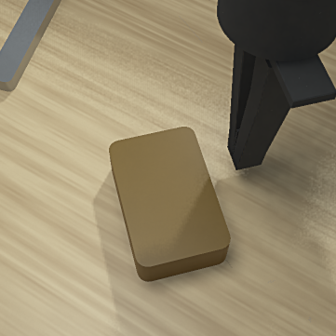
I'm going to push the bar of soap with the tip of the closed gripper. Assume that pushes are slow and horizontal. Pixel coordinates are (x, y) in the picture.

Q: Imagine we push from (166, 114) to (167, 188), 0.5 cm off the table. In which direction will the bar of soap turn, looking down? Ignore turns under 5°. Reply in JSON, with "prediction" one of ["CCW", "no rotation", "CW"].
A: {"prediction": "no rotation"}
